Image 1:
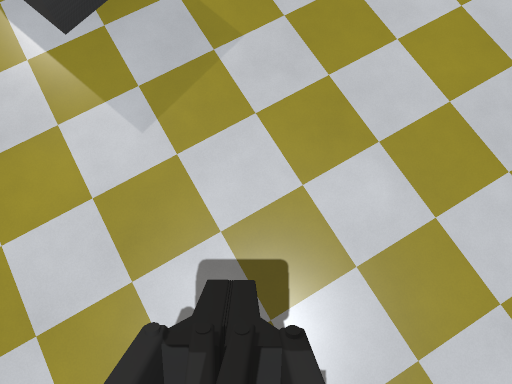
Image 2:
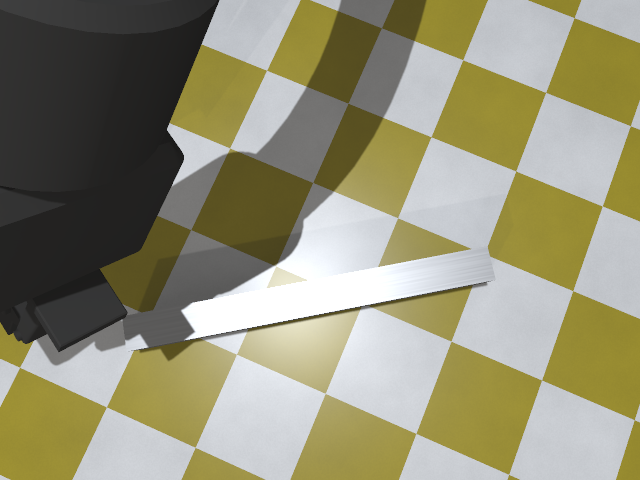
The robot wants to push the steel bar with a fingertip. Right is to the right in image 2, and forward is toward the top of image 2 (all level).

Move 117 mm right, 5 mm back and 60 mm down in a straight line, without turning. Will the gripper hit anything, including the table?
Yes
